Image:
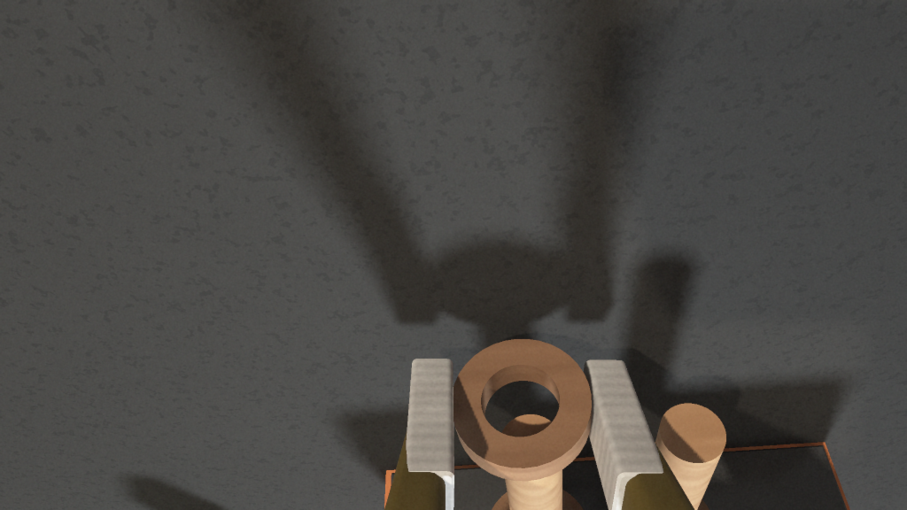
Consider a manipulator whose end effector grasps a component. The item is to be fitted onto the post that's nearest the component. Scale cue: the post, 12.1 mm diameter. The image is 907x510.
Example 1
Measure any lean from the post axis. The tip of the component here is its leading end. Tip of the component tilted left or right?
Right
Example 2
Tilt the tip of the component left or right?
Left
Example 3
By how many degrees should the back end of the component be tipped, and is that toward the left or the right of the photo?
2°, toward the right.
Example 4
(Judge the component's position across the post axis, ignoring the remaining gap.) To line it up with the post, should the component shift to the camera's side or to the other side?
the camera's side
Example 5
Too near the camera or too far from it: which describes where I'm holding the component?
Too far from it.
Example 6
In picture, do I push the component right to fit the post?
Yes
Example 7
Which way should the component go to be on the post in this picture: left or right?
right
